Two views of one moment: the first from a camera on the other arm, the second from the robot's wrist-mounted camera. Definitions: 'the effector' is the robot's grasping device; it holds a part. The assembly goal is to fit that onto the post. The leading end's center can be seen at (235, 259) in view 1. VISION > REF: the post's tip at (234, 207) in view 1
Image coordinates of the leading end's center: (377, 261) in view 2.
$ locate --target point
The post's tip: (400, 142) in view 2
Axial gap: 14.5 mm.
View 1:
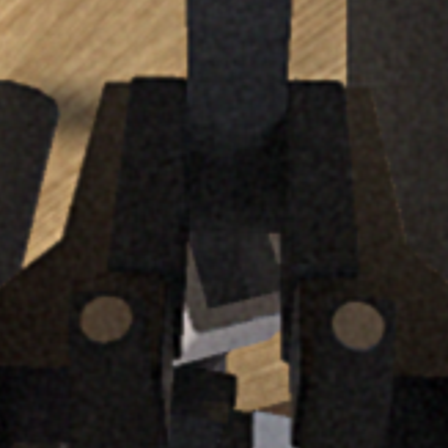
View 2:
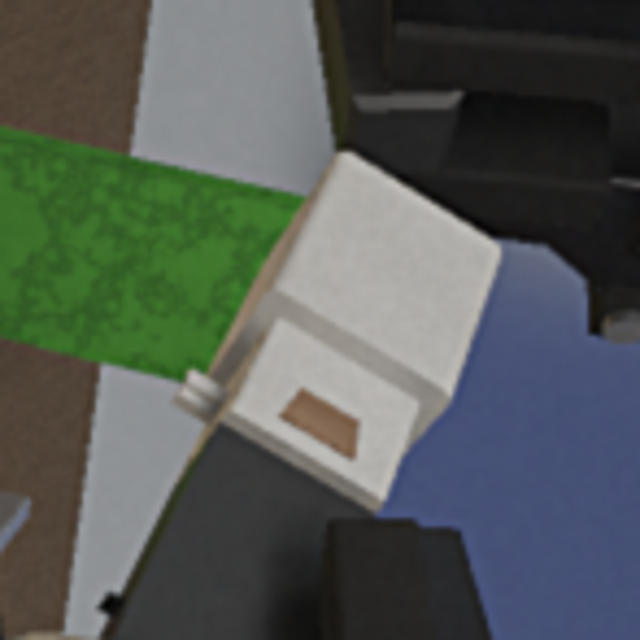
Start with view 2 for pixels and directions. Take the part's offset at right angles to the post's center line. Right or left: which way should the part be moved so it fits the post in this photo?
right
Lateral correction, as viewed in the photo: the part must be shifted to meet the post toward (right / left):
Right
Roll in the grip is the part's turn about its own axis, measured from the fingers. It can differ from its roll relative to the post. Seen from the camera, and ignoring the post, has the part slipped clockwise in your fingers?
Yes
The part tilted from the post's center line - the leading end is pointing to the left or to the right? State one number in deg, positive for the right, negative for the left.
+20
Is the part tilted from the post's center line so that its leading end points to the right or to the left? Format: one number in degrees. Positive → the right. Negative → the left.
+20
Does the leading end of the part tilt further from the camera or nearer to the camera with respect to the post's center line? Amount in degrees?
Further, 19°
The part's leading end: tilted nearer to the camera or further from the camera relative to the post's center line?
Further
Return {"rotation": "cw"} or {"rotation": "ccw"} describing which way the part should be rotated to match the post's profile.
{"rotation": "ccw"}
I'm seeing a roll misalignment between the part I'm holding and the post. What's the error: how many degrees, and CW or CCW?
21° CW
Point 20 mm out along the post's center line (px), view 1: (232, 307)
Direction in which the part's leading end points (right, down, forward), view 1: [0.21, -0.45, -0.87]
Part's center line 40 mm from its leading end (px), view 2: (246, 559)
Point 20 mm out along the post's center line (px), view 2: (429, 303)
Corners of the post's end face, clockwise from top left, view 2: (361, 110), (453, 107), (436, 172), (349, 175)
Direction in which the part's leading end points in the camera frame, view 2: [0.34, -0.71, 0.61]
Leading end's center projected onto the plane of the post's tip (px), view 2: (358, 146)
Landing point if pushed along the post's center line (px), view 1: (237, 184)
